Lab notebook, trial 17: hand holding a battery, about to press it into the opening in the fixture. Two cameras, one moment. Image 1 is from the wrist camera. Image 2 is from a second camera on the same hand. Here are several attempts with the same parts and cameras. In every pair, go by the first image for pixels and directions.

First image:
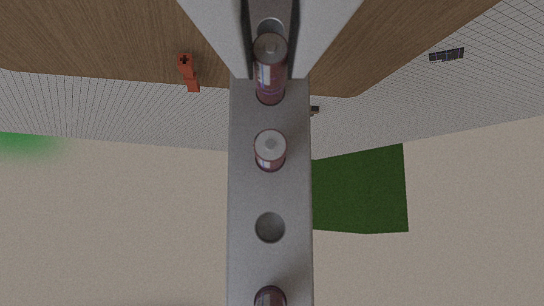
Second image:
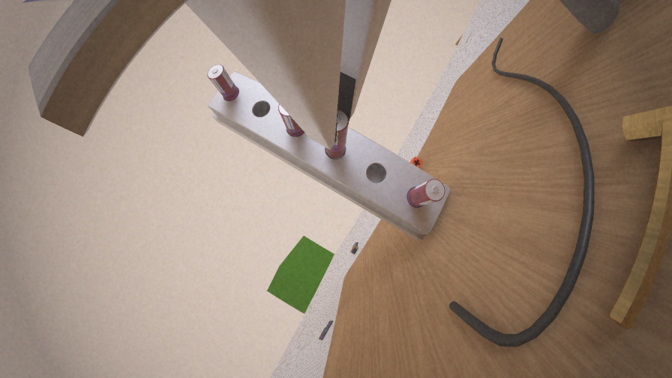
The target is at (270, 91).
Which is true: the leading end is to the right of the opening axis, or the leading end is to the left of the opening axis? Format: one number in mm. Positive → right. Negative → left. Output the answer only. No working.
-0.1

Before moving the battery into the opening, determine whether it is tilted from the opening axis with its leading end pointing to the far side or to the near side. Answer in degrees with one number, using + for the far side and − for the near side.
0

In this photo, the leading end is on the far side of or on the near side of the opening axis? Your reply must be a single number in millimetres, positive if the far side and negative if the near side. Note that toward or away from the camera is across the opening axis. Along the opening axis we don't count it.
-0.1
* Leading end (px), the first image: (270, 91)
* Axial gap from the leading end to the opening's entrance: 0.6 mm

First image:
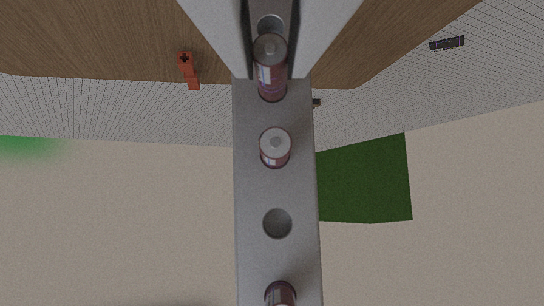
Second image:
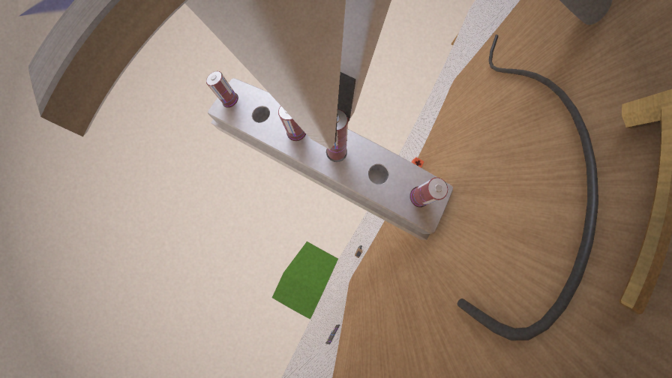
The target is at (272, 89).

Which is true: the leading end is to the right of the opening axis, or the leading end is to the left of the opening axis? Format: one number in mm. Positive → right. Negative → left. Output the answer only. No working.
-0.2

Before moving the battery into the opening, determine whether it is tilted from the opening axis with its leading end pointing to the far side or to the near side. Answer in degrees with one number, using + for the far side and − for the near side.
2

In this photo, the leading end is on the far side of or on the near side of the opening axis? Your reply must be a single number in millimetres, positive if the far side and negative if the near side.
-0.1
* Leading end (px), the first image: (272, 88)
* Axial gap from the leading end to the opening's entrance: 1.3 mm

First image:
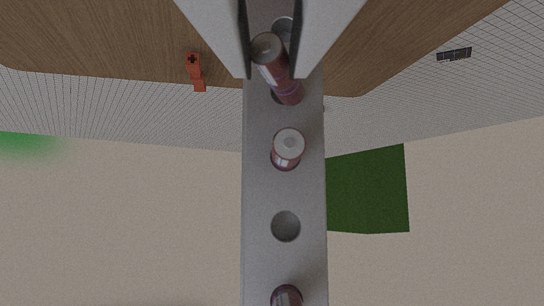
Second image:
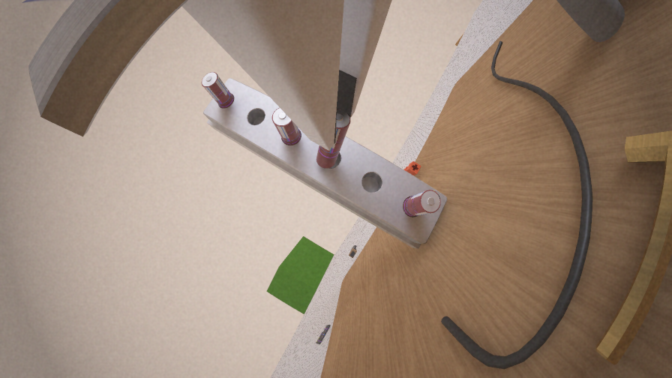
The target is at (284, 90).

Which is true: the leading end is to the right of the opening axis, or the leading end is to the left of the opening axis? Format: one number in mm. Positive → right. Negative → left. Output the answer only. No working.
3.7

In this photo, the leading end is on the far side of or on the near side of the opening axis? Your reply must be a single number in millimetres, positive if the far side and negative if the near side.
-1.4
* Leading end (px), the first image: (291, 93)
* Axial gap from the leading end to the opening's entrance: 1.9 mm

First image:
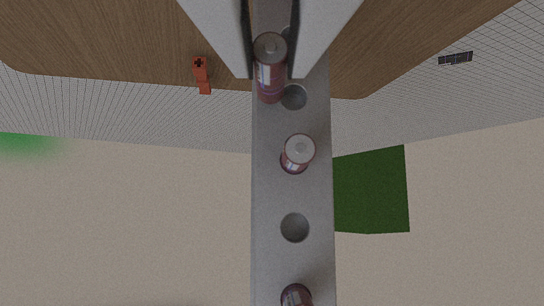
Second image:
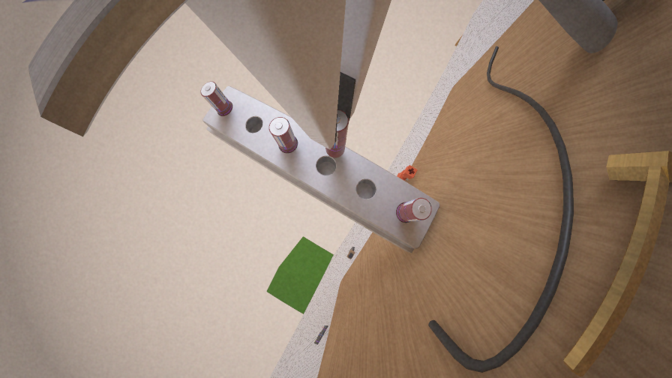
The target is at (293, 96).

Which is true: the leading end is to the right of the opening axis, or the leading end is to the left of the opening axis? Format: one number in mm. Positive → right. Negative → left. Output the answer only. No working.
-13.0

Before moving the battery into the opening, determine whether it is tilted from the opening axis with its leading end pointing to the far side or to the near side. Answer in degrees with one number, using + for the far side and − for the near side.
0
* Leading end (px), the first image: (270, 91)
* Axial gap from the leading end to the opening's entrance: 7.4 mm
